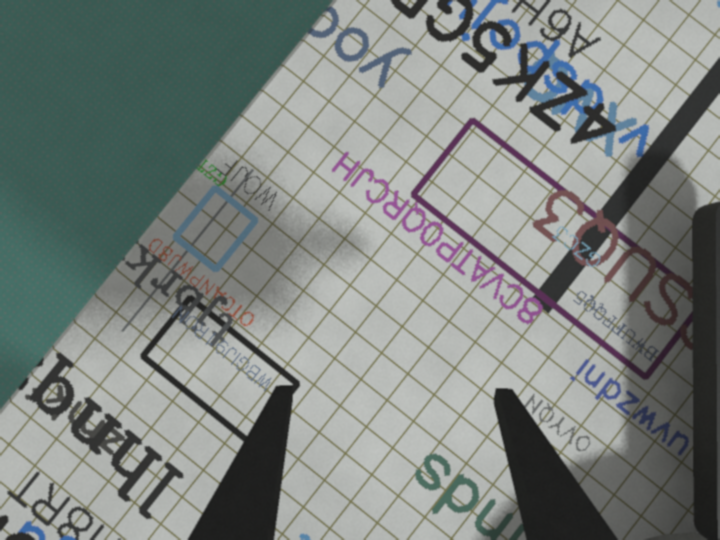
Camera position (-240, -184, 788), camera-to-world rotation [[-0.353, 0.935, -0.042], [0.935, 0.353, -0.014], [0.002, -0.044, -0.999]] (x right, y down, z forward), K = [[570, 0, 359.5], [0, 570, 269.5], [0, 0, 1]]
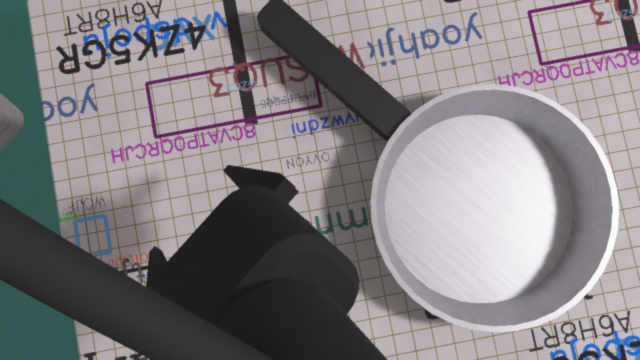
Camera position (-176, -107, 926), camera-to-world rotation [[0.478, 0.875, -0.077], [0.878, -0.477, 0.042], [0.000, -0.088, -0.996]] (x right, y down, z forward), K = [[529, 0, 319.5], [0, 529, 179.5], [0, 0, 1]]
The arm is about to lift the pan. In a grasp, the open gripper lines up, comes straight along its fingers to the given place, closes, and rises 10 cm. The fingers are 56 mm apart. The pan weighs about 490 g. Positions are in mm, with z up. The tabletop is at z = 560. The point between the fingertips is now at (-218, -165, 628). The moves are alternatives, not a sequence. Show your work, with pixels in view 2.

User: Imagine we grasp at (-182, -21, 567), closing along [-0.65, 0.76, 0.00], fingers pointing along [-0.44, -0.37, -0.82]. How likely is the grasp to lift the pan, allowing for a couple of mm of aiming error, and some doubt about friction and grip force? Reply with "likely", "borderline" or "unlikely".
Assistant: Open fingertips: (411, 197) and (439, 121)
Their height above the table: 7 mm
Way in: a finger hits the pan at (446, 114).
Answer: unlikely

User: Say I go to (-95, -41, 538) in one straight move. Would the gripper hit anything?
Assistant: Path of the gripper's tip: (192, 210) to (453, 280)
Height above the table: 68 mm to -22 mm
After 86 mm, a finger hits the pan at (372, 213).
Answer: Yes

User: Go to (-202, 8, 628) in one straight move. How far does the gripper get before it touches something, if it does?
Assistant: Path of the gripper's tip: (192, 210) to (473, 89)
Height above the table: 68 mm to 68 mm
Nothing is in the way.
Answer: All the way

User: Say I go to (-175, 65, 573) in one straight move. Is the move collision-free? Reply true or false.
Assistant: Path of the gripper's tip: (192, 210) to (542, 105)
Height above the table: 68 mm to 13 mm
After 133 mm, a finger hits the pan at (373, 184).
Answer: false
